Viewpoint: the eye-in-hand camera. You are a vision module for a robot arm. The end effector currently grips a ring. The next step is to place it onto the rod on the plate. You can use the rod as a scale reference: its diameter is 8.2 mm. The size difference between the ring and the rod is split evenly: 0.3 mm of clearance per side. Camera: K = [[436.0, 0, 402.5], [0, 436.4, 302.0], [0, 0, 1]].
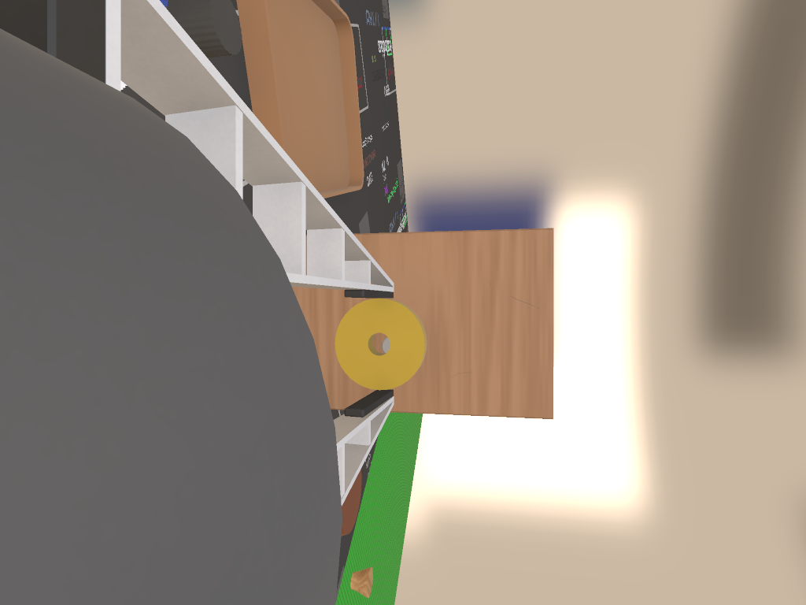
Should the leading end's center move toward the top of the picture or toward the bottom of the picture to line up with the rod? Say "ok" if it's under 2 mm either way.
down
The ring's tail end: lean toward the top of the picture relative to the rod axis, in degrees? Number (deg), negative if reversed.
0
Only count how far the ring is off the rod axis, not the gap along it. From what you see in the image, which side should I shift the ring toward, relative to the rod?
The right
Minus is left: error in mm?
-1.1 mm
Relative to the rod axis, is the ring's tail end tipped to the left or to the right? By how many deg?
0 deg
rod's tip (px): x=390, y=346
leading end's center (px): x=383, y=342
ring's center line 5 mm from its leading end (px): x=380, y=343
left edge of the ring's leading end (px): x=341, y=341
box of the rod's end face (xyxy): [382, 338, 398, 354]
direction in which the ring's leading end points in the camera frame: [0.16, 0.00, 0.99]
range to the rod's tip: 18.4 cm
